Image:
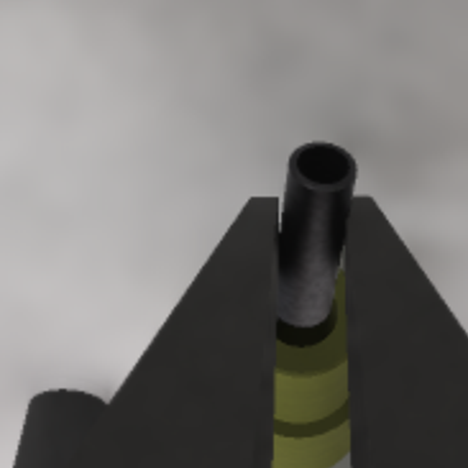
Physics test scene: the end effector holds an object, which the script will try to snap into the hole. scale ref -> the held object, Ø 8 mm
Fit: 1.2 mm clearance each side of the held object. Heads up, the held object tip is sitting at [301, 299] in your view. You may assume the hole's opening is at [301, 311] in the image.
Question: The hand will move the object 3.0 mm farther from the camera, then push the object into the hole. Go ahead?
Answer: Not yet. Swing the object's tail end 4° left and 8° closer to the camera, pivoting on its leading end. Then make that move, and guide it straight in.
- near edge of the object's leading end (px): [300, 326]
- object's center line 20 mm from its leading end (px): [319, 189]
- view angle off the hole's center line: 28°
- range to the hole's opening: 12.3 cm
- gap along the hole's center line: 8.5 mm
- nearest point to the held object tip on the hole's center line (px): [302, 278]
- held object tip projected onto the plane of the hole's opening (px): [300, 331]
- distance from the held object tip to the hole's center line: 3.0 mm
